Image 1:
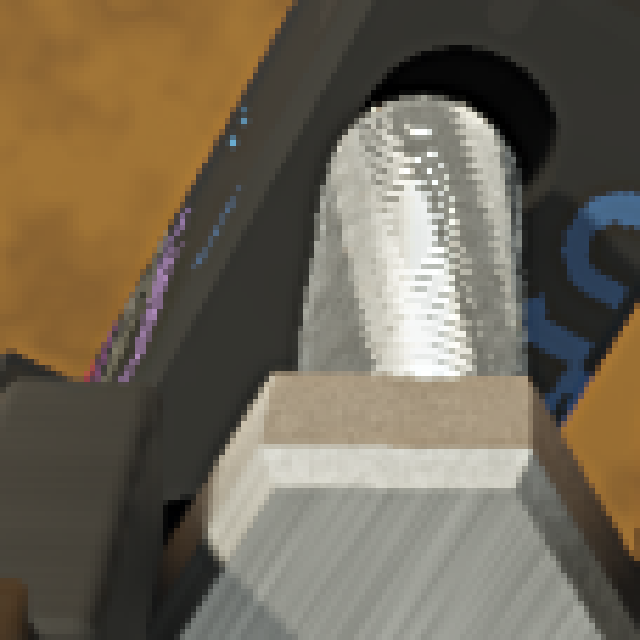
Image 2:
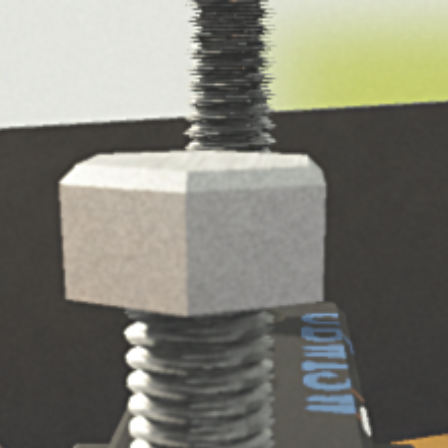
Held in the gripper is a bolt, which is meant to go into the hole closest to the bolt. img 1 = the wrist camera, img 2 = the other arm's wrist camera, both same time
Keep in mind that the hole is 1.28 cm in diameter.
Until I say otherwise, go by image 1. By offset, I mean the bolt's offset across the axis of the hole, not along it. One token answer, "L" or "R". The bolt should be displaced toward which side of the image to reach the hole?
R
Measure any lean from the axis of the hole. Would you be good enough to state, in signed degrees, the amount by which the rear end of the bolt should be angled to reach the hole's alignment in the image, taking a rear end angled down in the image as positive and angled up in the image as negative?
-2°
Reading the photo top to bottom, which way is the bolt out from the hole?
Toward the bottom
